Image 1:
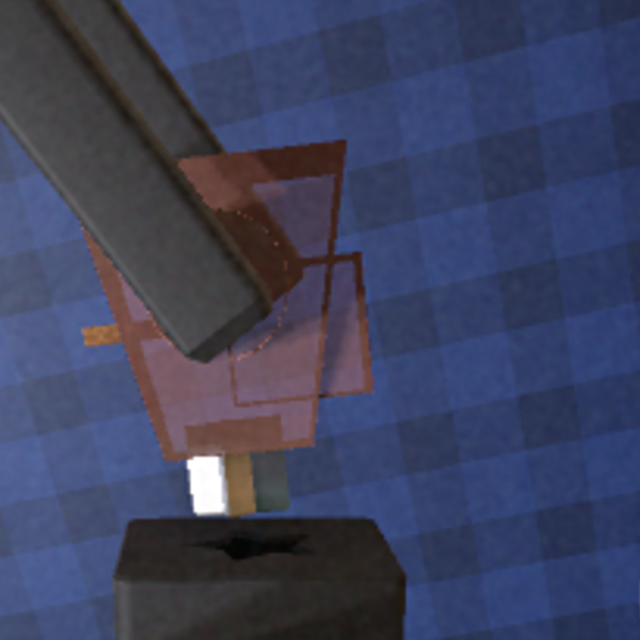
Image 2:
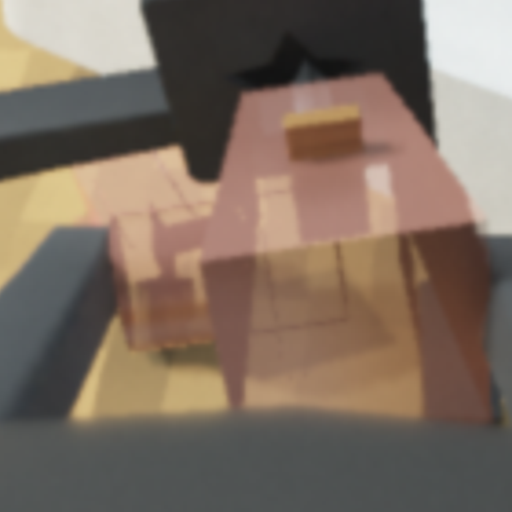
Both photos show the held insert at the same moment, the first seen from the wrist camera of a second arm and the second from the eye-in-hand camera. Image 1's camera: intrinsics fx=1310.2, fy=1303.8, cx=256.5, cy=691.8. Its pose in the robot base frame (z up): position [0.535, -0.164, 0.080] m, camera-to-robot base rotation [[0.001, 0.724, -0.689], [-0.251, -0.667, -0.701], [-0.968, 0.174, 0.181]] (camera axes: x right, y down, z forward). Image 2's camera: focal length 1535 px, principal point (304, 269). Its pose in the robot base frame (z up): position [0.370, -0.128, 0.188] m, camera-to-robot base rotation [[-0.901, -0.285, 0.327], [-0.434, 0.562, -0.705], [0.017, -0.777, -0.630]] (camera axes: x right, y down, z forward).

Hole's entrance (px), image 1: (255, 544)
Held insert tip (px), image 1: (247, 511)
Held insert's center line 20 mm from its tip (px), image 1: (226, 317)
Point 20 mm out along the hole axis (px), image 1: (256, 351)
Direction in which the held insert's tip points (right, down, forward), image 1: [0.11, 0.96, 0.25]
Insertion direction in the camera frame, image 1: [0.00, 0.94, 0.34]
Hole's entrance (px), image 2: (297, 85)
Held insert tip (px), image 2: (311, 101)
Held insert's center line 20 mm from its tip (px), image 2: (335, 236)
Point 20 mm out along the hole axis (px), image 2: (302, 234)
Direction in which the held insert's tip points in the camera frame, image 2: [-0.11, -0.71, 0.70]
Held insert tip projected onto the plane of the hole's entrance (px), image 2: (310, 78)
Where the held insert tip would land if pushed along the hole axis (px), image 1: (247, 541)

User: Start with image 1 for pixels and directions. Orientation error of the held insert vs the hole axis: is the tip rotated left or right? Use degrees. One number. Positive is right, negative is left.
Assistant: 6

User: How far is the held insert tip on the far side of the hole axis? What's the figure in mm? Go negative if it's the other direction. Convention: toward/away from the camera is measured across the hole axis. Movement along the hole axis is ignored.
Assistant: 1

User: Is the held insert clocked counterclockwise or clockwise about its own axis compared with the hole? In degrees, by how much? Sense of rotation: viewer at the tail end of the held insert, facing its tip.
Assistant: 3° clockwise

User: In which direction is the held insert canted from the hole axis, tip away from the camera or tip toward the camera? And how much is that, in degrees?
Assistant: 5° toward
